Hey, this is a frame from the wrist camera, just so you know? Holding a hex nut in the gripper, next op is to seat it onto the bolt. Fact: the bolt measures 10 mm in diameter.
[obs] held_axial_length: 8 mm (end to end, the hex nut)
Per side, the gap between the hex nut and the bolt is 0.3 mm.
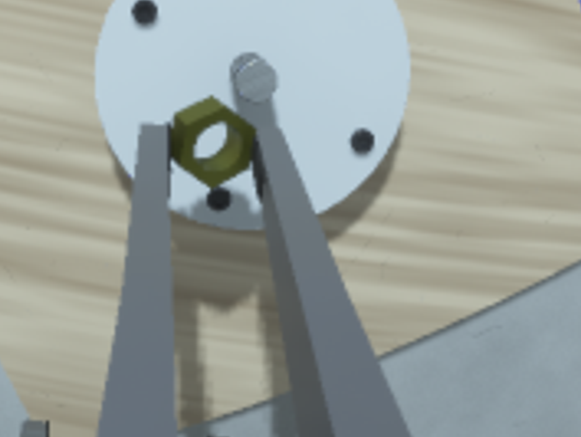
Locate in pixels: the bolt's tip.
(257, 82)
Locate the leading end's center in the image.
(204, 135)
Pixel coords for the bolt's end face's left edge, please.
(236, 82)
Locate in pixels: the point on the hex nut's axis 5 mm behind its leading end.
(212, 142)
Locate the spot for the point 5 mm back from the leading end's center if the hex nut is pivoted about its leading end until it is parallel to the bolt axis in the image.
(205, 140)
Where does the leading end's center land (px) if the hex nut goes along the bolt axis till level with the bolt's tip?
(201, 125)
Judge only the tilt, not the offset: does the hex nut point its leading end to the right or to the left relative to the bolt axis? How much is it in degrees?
left, 17.4 deg
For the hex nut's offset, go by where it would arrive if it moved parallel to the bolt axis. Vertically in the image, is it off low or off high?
Low
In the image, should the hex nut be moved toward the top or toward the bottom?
Top
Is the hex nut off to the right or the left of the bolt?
It's off to the left.
